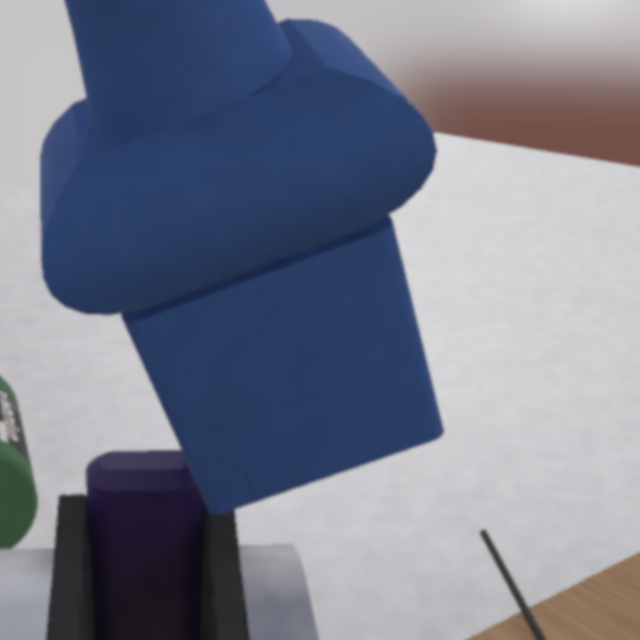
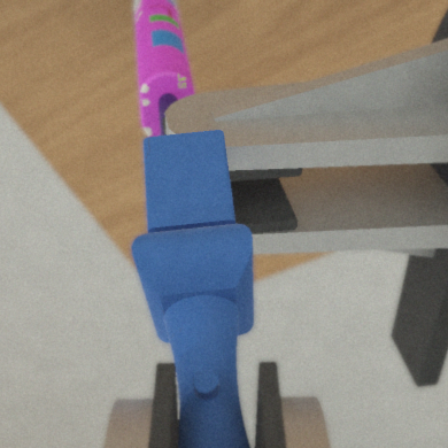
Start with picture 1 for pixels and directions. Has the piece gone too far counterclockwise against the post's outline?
Yes
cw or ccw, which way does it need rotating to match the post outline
cw
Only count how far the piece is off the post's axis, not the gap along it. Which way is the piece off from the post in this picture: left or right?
right
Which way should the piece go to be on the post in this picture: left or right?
left
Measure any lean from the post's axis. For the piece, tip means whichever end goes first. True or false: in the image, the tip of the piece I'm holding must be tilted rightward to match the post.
False
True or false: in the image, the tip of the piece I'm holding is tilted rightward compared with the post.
True
